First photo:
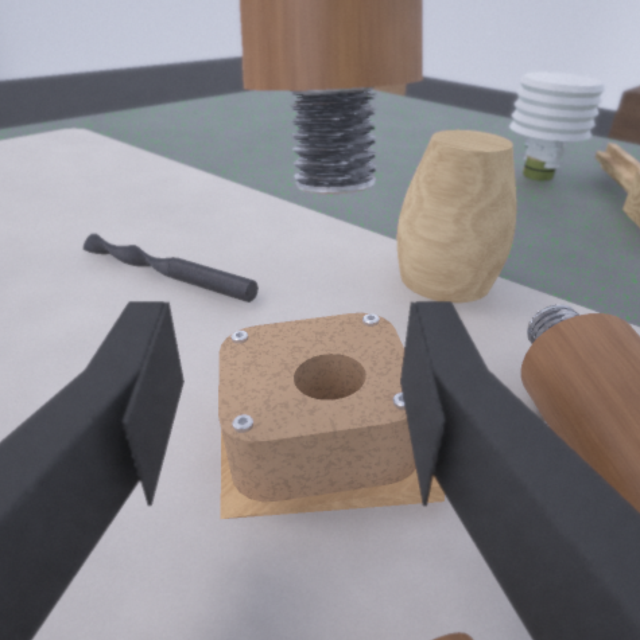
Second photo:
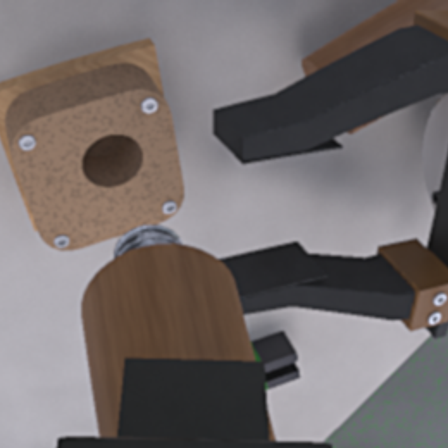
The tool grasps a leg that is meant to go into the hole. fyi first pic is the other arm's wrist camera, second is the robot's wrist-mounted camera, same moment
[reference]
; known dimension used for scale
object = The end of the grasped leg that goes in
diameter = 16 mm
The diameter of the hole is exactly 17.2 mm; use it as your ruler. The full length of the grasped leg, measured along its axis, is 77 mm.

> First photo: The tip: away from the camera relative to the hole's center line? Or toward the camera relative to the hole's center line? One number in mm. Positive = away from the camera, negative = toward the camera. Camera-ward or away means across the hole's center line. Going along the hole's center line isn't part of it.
1.5
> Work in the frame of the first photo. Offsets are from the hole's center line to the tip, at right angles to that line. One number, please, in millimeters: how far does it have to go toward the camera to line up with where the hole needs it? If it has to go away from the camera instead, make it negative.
+1.5 mm
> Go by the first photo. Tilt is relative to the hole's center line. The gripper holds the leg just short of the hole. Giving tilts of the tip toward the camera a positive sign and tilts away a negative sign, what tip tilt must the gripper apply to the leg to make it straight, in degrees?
-7°
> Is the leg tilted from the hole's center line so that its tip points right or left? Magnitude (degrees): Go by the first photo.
1° left
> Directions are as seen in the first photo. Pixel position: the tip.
(335, 185)
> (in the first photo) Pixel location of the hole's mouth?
(329, 375)
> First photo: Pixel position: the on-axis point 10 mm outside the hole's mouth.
(327, 341)
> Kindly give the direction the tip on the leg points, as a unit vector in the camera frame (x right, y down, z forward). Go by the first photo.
[0.05, 0.90, 0.44]
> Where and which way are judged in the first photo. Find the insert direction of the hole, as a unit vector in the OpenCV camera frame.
[0.07, 0.83, 0.55]
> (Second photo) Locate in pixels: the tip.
(148, 251)
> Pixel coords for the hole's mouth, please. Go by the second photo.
(112, 161)
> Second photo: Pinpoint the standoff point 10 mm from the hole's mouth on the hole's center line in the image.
(120, 179)
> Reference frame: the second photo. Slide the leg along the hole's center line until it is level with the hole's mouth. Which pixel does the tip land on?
(106, 151)
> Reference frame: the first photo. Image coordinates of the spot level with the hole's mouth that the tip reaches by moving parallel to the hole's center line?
(344, 370)
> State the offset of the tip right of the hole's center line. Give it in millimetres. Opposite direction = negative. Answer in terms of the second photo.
-0.6
